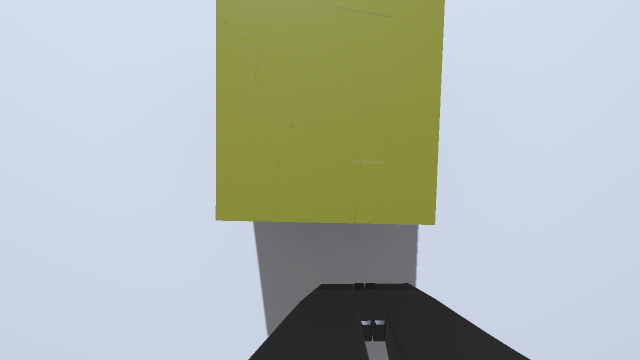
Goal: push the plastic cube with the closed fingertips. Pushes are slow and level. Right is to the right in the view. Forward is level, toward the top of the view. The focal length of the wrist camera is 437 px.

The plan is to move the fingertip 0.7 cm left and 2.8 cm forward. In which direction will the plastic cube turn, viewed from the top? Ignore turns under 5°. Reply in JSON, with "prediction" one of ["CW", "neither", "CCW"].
{"prediction": "neither"}

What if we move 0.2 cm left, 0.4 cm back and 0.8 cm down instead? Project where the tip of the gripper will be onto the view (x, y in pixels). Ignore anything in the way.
[352, 295]
